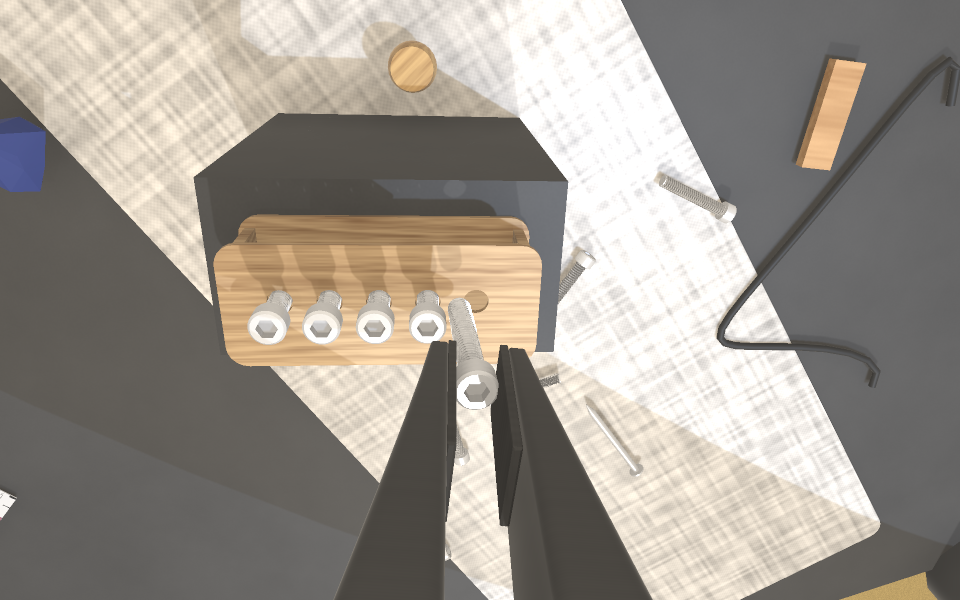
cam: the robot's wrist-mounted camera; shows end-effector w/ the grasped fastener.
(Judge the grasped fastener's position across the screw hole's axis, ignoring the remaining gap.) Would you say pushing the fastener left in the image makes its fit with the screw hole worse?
Yes
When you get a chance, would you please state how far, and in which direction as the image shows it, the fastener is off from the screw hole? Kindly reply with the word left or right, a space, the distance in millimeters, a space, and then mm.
left 4.6 mm
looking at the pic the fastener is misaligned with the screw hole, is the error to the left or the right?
to the left
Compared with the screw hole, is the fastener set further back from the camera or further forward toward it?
Further forward
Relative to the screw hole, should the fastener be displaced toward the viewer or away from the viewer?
Away from the viewer
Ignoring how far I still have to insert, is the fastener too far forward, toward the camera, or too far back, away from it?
It's too far forward.
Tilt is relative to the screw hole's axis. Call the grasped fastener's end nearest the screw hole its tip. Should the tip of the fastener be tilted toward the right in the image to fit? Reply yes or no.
yes
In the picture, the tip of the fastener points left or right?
left
